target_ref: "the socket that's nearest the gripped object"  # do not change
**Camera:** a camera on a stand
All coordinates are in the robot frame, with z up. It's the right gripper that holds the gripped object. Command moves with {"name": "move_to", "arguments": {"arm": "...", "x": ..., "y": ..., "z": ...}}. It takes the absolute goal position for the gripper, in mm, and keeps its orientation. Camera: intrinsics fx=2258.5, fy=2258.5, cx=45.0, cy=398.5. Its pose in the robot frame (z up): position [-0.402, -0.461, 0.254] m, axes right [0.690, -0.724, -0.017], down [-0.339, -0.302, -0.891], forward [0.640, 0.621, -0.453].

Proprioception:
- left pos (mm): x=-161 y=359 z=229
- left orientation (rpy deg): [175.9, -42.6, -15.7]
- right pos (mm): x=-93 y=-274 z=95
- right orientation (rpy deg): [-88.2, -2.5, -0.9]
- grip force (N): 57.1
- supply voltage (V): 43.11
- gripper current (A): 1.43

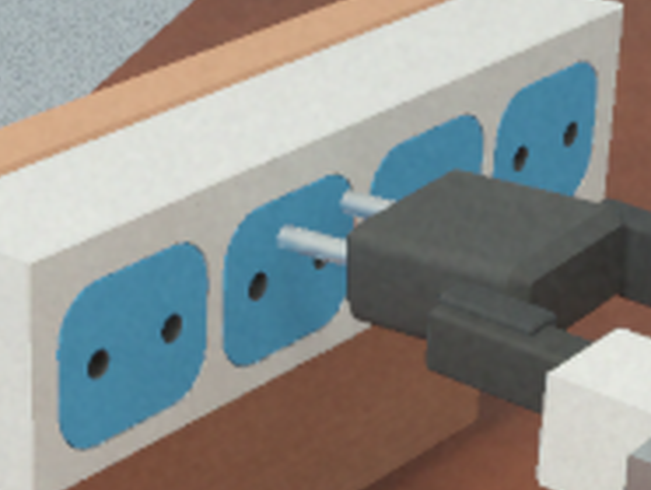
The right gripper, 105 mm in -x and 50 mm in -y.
{"name": "move_to", "arguments": {"arm": "right", "x": -198, "y": -324, "z": 95}}
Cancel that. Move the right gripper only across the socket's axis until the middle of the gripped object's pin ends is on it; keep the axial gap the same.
{"name": "move_to", "arguments": {"arm": "right", "x": -97, "y": -274, "z": 85}}
